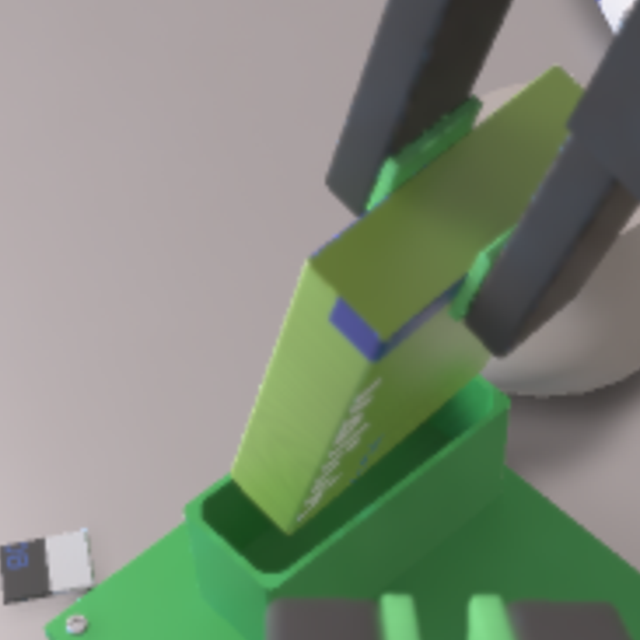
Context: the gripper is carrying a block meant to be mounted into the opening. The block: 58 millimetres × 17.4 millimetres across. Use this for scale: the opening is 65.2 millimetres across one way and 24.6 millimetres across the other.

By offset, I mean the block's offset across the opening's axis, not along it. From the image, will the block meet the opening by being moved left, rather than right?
Yes
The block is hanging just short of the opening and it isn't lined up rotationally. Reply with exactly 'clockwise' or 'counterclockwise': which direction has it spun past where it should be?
counterclockwise
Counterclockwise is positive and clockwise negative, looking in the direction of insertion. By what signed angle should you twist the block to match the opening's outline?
-3.3°
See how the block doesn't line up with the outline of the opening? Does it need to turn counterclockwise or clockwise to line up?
clockwise
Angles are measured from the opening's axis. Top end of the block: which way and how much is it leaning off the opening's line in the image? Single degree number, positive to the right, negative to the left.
13.3°
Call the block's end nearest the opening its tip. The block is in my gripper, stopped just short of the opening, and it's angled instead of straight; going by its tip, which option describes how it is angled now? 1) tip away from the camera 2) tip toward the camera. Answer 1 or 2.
1
